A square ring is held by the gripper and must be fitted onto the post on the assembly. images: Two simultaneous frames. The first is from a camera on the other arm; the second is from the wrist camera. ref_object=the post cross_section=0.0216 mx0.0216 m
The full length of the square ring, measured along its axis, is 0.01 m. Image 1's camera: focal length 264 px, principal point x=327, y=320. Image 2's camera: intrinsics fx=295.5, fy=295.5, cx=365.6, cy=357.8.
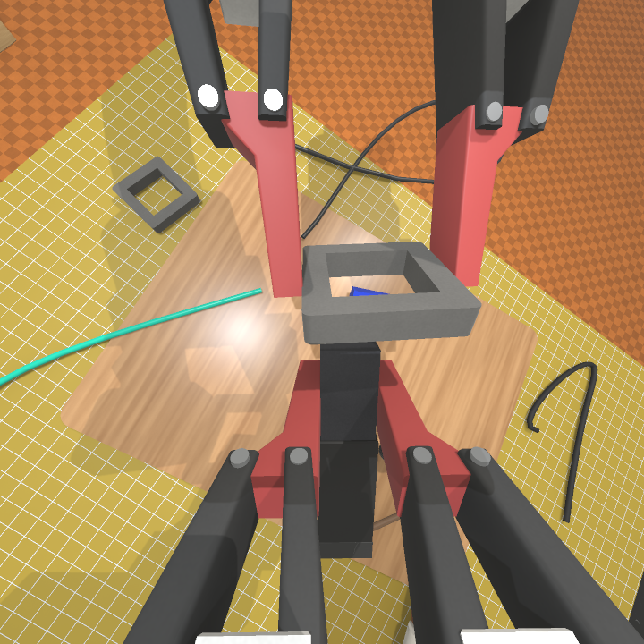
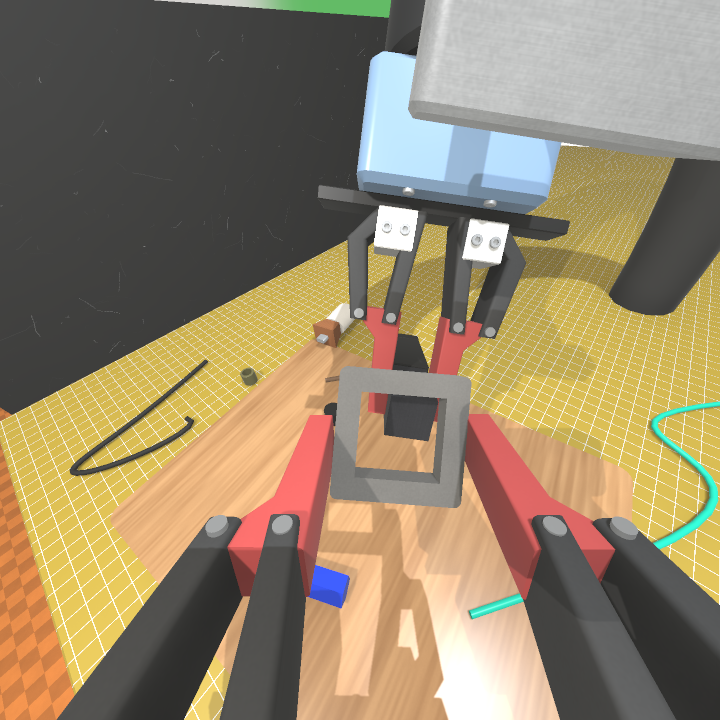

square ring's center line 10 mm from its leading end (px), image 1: x=375, y=270

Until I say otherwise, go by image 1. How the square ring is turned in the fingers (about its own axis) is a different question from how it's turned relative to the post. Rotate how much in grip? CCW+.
+5°

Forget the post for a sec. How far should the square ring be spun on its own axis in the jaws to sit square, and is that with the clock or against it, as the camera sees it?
5 degrees against the clock
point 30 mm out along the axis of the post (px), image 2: x=417, y=463
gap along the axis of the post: 18.4 mm

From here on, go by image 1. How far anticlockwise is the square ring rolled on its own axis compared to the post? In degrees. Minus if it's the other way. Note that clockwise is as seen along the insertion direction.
3

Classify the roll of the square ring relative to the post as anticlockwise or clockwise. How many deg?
3 deg anticlockwise
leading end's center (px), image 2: x=397, y=430
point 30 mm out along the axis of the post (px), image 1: x=349, y=262
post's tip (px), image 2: x=410, y=419

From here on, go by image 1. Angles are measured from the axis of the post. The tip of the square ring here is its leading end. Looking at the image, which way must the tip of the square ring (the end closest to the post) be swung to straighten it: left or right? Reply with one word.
right

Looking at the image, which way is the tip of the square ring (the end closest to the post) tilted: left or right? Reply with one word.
left
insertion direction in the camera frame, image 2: [0.05, -0.36, 0.93]
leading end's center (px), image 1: x=372, y=296
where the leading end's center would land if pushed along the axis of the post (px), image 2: x=395, y=407
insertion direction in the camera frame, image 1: [0.00, 0.96, 0.27]

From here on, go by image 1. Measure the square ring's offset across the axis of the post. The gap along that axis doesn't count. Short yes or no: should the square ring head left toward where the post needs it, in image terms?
Yes

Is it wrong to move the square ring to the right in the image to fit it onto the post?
Yes
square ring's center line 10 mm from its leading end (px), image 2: x=400, y=437

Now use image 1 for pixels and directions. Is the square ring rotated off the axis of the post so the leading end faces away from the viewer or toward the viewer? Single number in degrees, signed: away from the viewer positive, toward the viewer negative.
21

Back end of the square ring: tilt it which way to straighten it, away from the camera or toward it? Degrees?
Away from the camera, 21°
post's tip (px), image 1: x=347, y=340
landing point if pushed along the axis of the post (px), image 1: x=370, y=344

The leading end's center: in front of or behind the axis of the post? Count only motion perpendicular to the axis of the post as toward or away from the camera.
in front

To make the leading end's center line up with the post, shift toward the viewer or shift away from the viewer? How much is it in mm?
4.0 mm away
